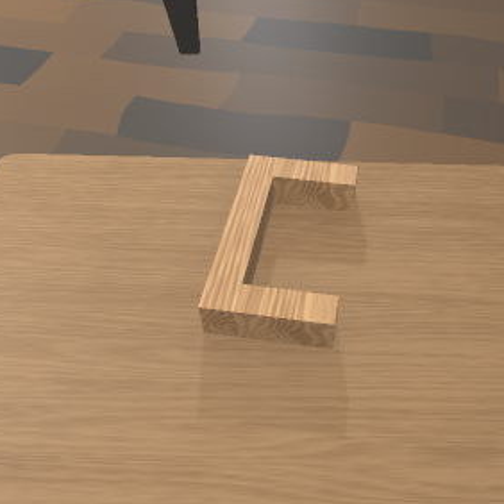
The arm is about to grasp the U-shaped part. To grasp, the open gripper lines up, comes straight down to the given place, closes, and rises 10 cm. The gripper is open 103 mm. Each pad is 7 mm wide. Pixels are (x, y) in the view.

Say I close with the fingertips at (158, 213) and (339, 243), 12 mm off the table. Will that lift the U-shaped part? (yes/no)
yes
